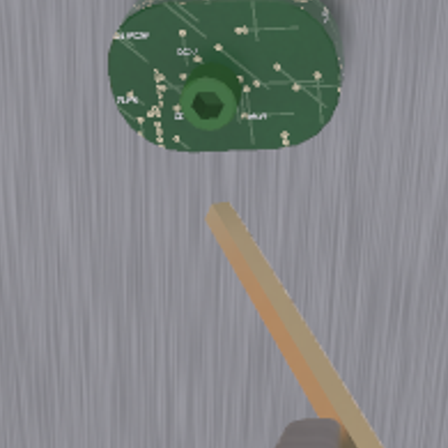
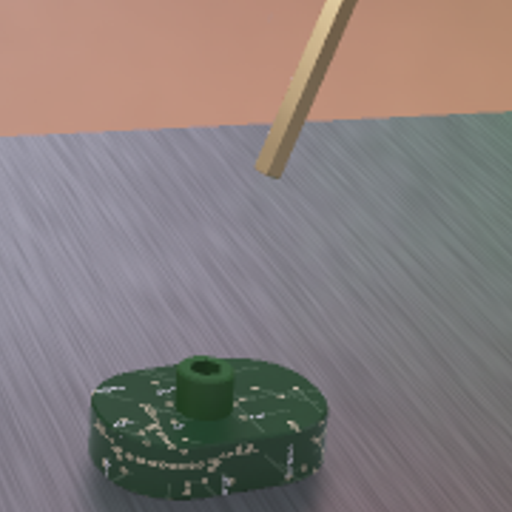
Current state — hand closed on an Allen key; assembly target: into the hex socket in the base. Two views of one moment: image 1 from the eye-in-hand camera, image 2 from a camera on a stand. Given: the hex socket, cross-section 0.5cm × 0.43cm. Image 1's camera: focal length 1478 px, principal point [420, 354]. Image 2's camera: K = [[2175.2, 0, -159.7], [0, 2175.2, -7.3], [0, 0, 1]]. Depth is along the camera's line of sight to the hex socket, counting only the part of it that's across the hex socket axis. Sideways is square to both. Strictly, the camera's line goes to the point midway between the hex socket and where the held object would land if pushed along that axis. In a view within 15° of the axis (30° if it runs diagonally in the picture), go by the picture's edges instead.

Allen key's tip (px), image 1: [220, 215]
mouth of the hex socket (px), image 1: [207, 105]
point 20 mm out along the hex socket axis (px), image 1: [185, 161]
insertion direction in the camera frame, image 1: [0.03, -0.53, 0.85]
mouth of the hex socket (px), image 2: [205, 367]
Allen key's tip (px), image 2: [266, 173]
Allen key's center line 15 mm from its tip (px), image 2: [308, 77]
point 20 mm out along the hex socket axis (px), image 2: [214, 243]
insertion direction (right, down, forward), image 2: [-0.01, 0.95, 0.30]
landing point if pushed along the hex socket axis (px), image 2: [252, 370]
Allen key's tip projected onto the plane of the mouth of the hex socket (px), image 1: [250, 121]
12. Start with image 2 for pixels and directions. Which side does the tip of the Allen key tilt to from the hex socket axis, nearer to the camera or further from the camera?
nearer
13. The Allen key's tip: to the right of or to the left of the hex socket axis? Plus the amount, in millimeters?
right, 6.7 mm
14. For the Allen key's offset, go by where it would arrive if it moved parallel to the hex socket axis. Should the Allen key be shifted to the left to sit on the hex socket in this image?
Yes
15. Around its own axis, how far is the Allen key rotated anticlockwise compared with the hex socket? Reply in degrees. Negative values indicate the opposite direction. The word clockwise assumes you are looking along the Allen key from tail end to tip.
-3.2
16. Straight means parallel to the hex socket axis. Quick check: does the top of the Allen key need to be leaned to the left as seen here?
Yes.
